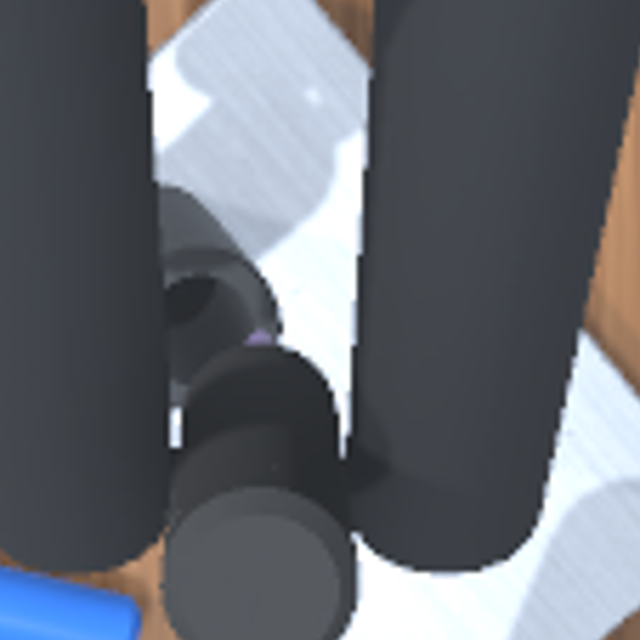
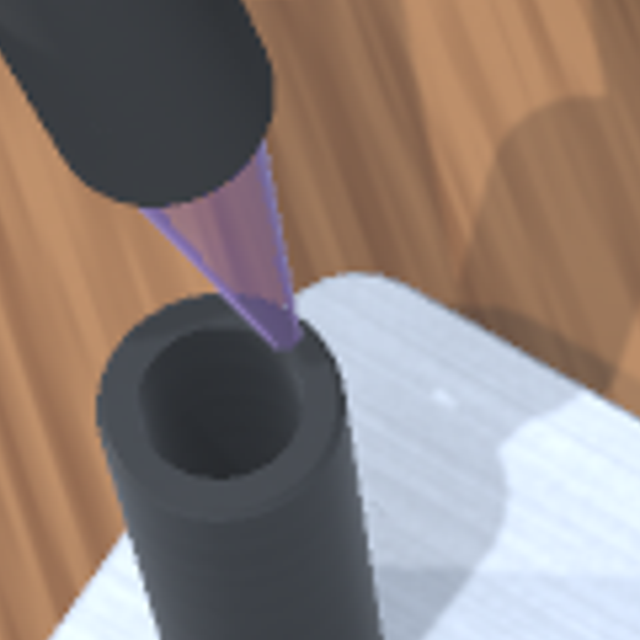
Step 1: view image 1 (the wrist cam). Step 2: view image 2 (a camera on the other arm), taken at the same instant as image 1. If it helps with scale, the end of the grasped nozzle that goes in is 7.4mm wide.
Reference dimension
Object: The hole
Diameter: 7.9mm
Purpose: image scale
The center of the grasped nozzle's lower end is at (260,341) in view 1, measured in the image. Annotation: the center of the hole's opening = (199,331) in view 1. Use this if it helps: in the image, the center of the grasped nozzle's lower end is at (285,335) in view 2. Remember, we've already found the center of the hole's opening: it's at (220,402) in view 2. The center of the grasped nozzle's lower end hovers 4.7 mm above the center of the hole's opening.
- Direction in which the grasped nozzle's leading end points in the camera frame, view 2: [0.11, 0.20, 0.97]
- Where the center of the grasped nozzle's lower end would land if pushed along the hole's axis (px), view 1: (250,328)
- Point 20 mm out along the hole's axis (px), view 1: (237,393)
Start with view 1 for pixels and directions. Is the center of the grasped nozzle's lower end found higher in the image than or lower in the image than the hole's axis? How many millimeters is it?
Higher, 0.1 mm
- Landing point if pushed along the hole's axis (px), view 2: (293,380)
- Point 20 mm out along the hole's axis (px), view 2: (174,195)
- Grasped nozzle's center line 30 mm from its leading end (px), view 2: (119,19)
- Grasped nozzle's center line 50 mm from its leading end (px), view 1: (260,546)
